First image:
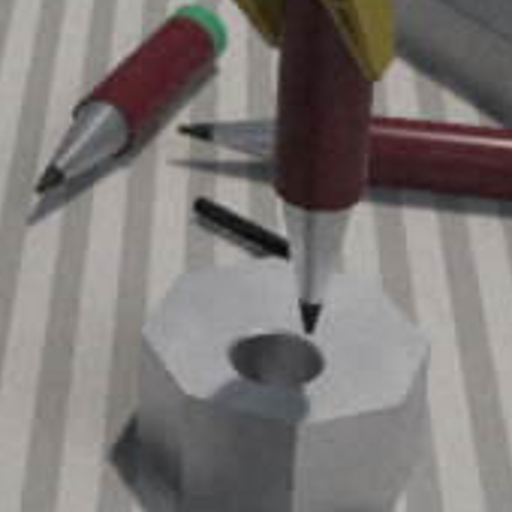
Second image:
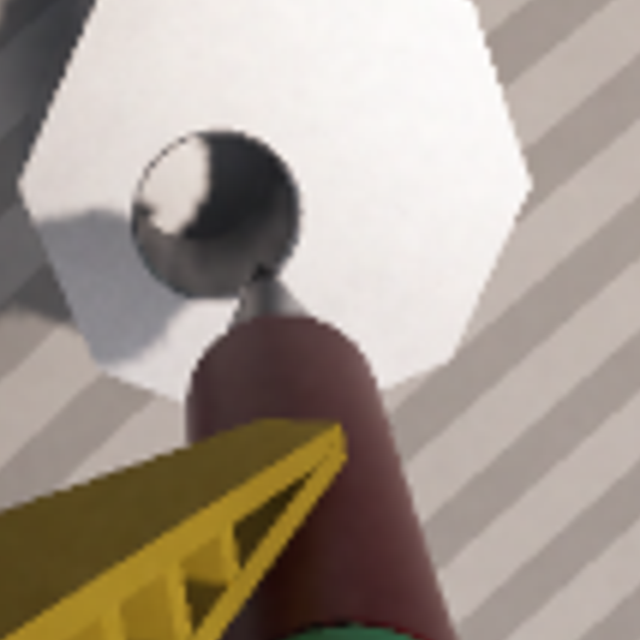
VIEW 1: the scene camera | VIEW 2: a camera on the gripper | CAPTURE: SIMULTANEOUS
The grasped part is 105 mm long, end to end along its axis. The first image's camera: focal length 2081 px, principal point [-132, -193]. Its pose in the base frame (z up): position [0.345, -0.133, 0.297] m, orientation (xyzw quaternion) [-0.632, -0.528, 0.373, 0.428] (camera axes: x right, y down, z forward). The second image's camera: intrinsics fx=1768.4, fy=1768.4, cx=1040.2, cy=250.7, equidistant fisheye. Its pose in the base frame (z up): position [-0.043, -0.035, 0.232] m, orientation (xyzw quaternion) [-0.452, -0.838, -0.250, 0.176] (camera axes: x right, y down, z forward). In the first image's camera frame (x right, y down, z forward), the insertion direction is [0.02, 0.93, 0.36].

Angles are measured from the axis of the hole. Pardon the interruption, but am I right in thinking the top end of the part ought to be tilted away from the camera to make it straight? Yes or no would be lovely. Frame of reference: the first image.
Yes
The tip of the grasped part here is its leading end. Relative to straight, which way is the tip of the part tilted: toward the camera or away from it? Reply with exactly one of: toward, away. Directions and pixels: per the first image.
away
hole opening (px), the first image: [275, 357]
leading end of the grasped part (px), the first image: [308, 331]
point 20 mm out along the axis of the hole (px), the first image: [280, 277]
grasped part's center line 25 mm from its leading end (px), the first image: [315, 236]
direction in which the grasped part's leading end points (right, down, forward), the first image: [0.04, 0.90, 0.44]
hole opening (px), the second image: [217, 217]
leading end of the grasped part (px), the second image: [262, 272]
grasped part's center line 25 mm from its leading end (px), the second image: [274, 354]
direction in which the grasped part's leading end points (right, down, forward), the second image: [-0.45, -0.32, 0.84]
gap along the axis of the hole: 0.69 cm
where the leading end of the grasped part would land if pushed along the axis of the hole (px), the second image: [255, 256]
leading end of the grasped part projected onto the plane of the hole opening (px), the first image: [307, 359]
